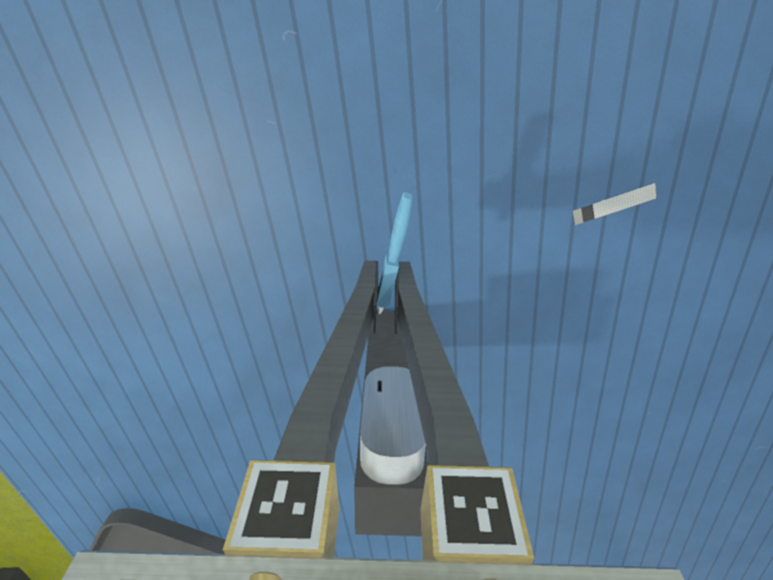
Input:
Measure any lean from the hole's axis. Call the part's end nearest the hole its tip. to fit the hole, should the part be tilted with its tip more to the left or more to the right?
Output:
right
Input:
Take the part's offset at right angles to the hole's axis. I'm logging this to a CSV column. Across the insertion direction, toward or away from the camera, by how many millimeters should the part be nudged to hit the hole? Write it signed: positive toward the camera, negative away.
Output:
9.4
